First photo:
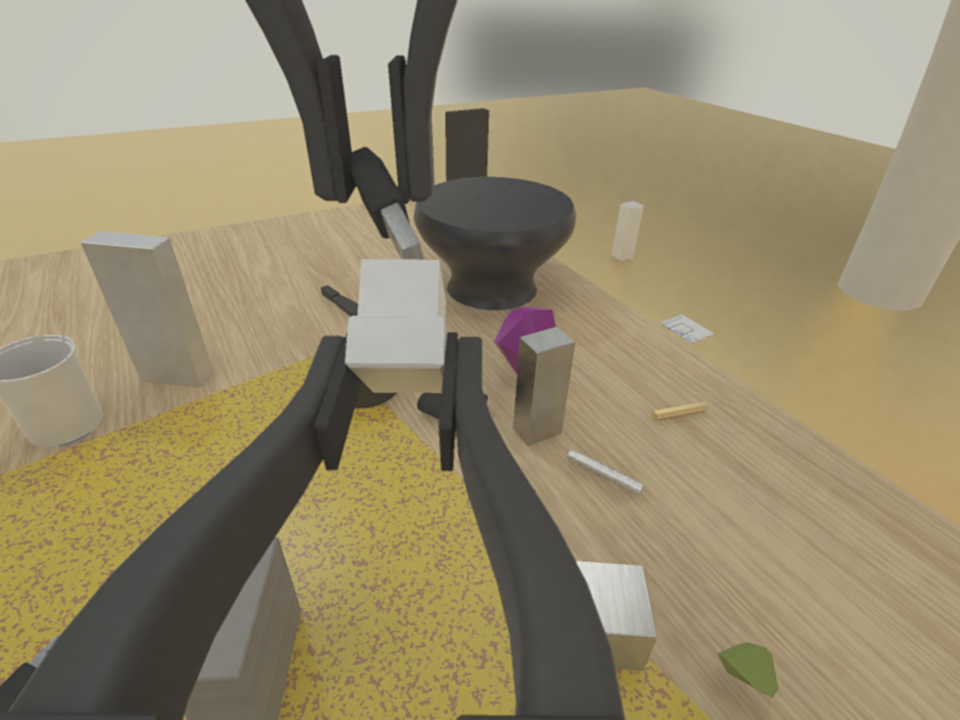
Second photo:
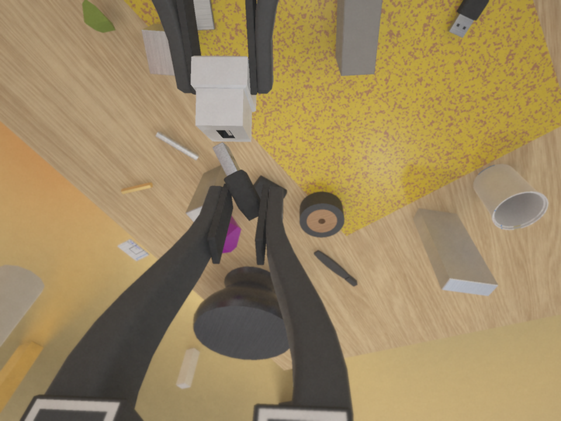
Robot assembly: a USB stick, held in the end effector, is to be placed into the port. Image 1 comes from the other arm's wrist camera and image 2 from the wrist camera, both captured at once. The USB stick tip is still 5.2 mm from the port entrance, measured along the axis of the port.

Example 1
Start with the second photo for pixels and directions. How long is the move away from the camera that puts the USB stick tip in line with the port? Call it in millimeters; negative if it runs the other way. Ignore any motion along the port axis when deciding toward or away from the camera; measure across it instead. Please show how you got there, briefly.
The second photo: leading end at (220, 147), port at (226, 134)
The first photo: leading end at (414, 259), port at (407, 281)
Let g be the gap along the axis, d the offset away from the second photo's camera, and s the offset to the right in the second photo
s ≈ -1.9 mm
In the second photo it looks 4.9 mm out along the axis: 0.97 g + 0.24 d = 4.9
In the first photo it looks 5.4 mm out along the axis: 0.92 g - 0.36 d - 0.14 s = 5.4
Solving: g = 5.3 mm, d = -0.8 mm
=> 0.8

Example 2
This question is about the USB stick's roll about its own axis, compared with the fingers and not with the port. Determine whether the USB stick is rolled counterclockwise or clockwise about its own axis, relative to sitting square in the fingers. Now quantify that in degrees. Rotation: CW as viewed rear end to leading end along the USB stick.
clockwise, 1°

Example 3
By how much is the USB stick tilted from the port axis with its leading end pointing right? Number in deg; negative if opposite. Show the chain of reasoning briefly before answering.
Leading end at (220, 147)
30 mm back along its center line: (256, 216)
If it were straight, that would be at (219, 225)
The difference has a component of 37.3 px right
At about 2.62 px/mm, that's 37.3 / 2.62 = 14.2 mm
Its rear end leans asin(14.2 / 30) = 28° that way, so its leading end points left
=> -28
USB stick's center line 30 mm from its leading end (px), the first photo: (362, 164)
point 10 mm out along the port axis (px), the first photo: (409, 242)
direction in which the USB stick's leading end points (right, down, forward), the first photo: [0.47, 0.84, -0.26]
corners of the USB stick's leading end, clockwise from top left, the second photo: (211, 147), (222, 141), (228, 147), (219, 152)
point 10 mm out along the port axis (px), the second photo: (225, 160)
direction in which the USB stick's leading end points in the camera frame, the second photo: [-0.46, -0.89, -0.03]
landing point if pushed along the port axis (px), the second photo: (221, 133)
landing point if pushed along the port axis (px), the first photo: (413, 279)

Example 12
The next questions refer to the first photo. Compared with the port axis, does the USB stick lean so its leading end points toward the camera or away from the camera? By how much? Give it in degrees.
toward, 7°

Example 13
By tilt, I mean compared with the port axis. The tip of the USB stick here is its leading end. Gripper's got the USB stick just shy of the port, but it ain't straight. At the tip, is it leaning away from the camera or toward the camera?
Toward
